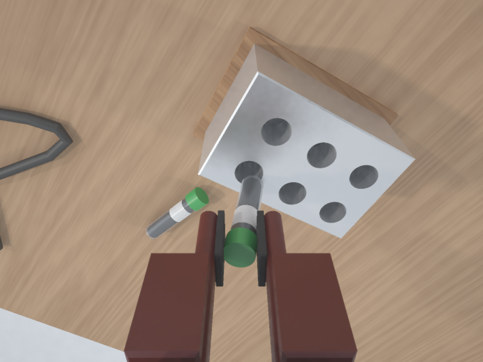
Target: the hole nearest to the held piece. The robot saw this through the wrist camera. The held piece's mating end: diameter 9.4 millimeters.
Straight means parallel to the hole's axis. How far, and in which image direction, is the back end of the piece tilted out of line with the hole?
8° to the left
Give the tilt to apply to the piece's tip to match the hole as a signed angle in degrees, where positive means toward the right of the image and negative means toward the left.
-8°
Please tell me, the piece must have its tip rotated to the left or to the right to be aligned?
To the left.
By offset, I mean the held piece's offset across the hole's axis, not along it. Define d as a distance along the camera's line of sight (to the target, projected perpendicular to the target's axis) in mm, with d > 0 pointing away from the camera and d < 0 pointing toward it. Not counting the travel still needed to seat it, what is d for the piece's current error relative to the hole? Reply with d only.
5.0
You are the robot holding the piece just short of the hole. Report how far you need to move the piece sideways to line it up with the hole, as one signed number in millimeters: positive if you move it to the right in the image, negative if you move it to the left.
-1.4 mm
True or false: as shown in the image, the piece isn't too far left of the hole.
True
